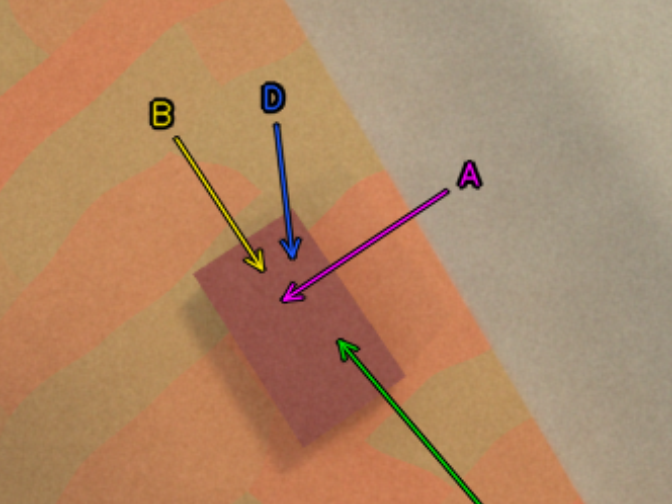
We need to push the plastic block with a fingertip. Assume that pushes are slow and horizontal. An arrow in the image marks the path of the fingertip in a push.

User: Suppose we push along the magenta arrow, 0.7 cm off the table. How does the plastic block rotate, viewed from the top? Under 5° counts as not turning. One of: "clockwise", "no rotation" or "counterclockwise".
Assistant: counterclockwise
